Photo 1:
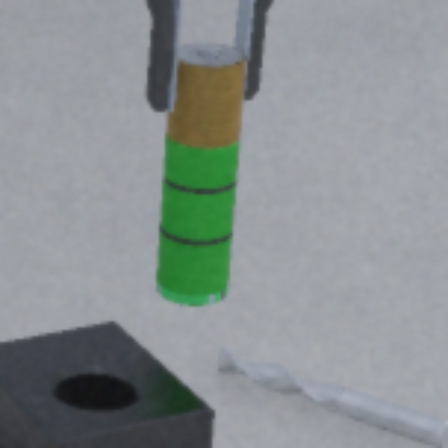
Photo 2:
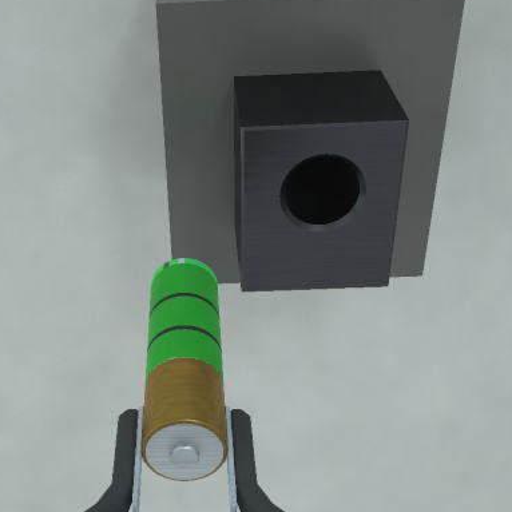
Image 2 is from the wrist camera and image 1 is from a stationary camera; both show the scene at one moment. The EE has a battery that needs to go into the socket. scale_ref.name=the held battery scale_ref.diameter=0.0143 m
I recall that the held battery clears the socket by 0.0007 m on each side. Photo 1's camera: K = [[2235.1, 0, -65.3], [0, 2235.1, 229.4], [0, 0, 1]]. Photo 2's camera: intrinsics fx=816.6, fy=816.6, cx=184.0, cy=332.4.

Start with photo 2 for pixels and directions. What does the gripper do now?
Move the battery 31.4 mm right and 12.9 mm closer to the camera. Then push it straight in.
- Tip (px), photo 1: (191, 291)
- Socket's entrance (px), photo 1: (96, 388)
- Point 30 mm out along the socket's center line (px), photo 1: (104, 244)
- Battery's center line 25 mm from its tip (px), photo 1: (200, 175)
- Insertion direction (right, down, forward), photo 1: [-0.02, 0.91, 0.42]
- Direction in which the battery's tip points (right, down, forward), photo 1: [-0.02, 0.91, 0.42]
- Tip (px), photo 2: (184, 285)
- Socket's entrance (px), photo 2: (322, 194)
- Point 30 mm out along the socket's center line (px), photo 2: (345, 271)
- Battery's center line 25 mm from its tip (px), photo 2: (184, 358)
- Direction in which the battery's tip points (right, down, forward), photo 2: [0.00, -0.60, 0.80]
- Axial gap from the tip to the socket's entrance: 7.3 mm
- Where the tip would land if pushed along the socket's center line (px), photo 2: (184, 267)
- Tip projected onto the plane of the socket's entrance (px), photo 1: (189, 324)
